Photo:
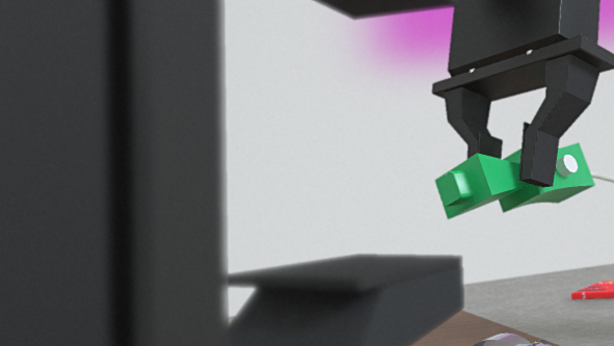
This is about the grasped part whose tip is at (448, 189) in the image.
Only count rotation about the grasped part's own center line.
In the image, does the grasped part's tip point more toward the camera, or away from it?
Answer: toward
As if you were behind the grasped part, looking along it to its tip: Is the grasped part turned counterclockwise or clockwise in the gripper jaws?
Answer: clockwise
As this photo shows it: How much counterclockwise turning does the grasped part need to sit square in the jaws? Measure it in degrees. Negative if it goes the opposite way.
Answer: -15.7
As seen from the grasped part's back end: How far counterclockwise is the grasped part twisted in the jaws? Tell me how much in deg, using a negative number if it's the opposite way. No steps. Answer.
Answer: -15.7
